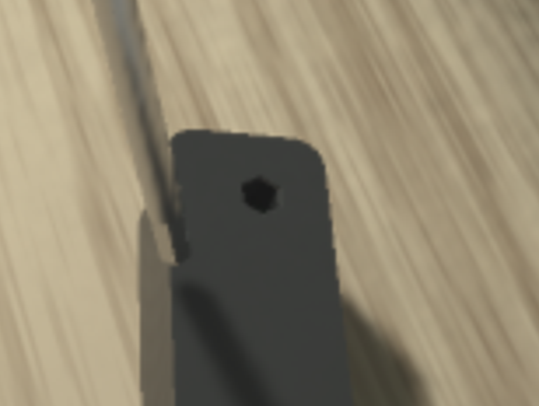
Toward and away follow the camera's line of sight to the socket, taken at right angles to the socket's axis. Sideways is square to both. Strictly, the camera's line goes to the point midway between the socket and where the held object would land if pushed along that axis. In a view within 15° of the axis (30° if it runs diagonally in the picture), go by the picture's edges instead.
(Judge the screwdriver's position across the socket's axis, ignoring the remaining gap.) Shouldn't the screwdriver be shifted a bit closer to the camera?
No
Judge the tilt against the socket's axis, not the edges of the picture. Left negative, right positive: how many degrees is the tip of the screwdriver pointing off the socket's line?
17°
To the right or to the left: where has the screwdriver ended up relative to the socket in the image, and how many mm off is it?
To the left, 6.5 mm
